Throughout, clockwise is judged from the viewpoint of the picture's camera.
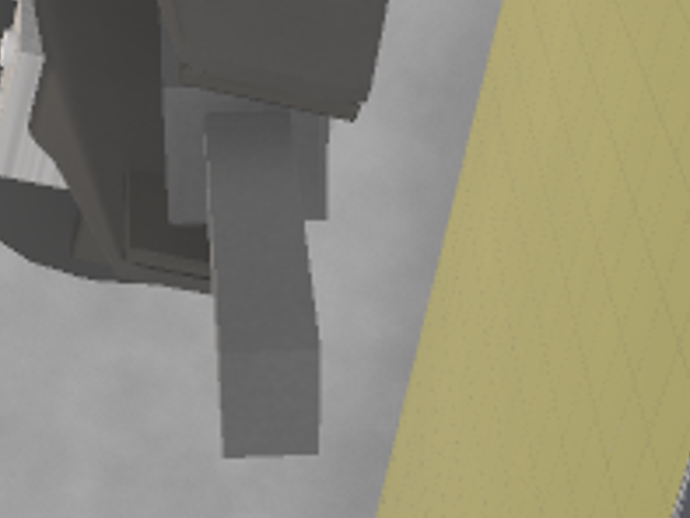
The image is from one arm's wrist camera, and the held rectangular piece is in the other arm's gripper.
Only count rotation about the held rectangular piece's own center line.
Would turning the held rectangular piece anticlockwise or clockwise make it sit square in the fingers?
Clockwise
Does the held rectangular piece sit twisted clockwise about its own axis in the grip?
No
